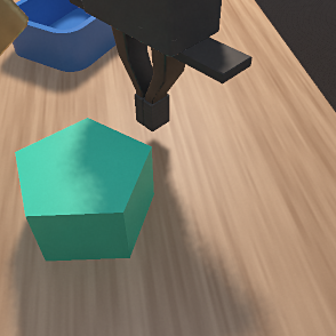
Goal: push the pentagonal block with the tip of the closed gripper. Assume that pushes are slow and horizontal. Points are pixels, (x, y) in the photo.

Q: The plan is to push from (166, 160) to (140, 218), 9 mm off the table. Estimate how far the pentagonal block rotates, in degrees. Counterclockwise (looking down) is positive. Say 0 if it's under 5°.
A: -35

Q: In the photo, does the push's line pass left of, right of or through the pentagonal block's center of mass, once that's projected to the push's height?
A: Right of it

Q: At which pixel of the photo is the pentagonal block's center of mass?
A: (87, 190)
